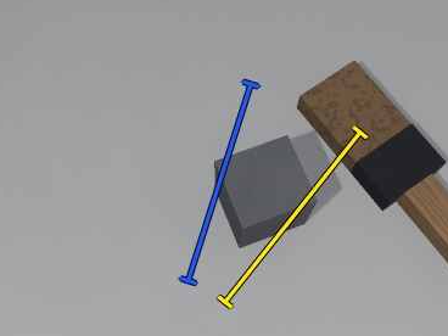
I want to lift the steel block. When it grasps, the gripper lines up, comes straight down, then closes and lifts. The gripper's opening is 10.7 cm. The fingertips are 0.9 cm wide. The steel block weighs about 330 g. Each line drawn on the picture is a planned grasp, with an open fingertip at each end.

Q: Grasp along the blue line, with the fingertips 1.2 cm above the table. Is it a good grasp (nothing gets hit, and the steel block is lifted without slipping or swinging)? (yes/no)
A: no
